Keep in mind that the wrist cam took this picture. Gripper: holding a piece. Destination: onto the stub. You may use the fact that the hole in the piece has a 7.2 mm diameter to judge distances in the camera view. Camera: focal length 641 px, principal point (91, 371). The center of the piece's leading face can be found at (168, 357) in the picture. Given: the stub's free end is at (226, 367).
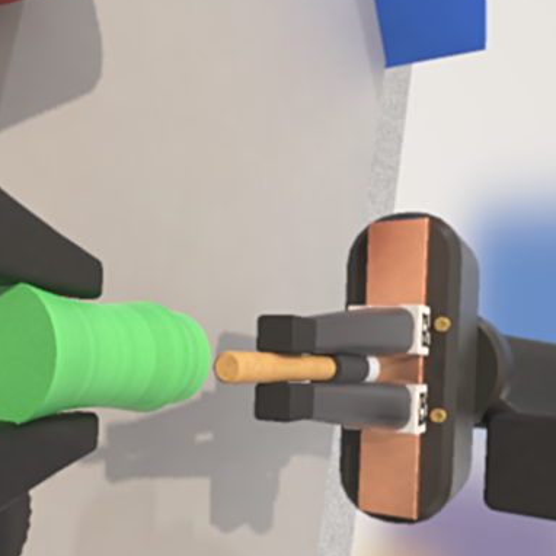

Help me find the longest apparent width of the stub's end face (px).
26 px
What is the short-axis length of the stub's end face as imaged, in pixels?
24 px
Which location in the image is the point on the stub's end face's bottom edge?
(226, 380)
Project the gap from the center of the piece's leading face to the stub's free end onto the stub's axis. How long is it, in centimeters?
1.9 cm
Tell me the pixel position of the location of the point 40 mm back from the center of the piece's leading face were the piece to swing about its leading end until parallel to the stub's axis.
(22, 353)
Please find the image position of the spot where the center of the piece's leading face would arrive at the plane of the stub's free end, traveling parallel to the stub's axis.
(213, 359)
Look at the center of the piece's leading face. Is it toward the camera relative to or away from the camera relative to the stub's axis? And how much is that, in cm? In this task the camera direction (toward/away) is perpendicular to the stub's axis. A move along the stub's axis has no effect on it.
away, 0.3 cm
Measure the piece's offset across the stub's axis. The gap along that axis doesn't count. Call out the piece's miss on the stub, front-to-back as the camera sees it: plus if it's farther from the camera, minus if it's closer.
+3 mm
